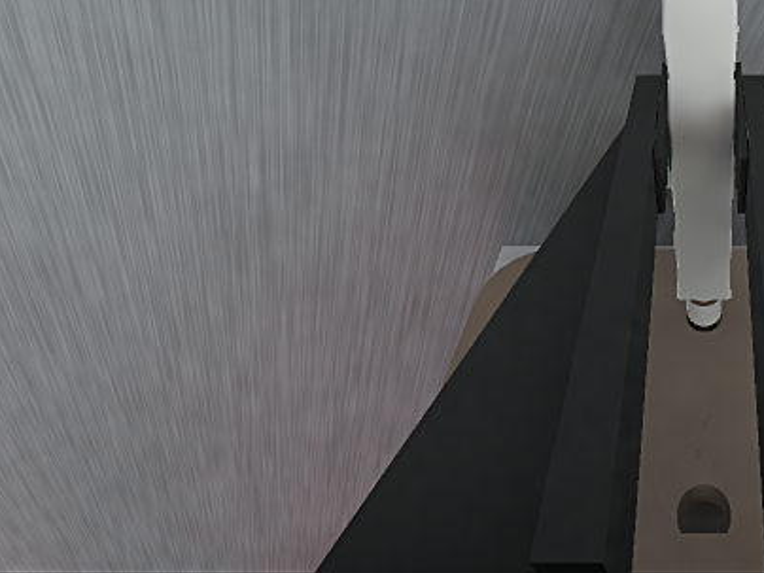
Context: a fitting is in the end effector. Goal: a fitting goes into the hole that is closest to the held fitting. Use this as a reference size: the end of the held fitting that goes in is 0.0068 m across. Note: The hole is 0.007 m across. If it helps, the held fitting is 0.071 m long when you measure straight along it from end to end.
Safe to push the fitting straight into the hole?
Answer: Yes. It's lined up and straight, so push it straight in.

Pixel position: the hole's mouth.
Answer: [704, 316]

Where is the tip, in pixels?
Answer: [704, 311]

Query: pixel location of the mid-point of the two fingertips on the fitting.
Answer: [701, 89]

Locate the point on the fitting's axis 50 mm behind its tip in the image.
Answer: [701, 101]

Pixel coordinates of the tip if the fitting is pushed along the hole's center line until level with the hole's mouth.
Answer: [704, 316]
